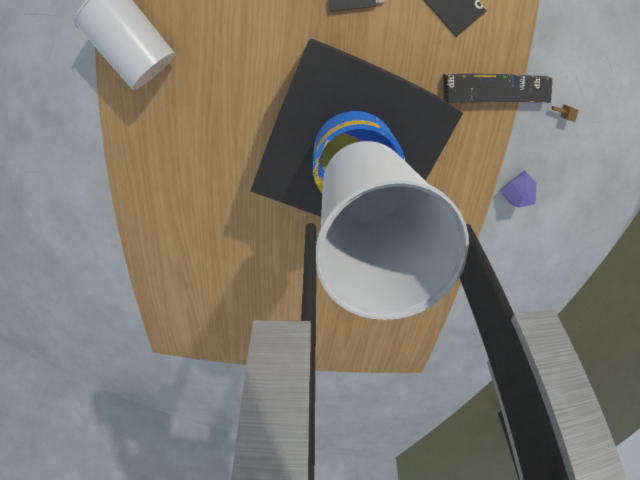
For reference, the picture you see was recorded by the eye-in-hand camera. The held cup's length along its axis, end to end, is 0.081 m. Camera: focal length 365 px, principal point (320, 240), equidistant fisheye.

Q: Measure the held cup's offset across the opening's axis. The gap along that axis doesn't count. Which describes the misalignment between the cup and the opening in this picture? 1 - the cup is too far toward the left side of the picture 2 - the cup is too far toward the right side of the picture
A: 2
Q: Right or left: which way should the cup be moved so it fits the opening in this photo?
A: left
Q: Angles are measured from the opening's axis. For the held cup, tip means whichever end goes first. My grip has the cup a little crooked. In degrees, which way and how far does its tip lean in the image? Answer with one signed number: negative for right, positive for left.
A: 2.0°
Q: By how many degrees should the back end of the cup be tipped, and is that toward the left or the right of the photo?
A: 2.0°, toward the left.
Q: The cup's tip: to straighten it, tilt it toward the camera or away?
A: Toward, by 6.8°.
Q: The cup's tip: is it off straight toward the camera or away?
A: Away, by 6.8°.
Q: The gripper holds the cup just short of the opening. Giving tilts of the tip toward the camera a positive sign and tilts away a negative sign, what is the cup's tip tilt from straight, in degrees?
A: -6.8°
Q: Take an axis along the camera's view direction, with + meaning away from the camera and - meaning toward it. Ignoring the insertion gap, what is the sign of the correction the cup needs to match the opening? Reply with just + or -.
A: +
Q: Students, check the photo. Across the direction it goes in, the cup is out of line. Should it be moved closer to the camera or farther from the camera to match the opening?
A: Farther
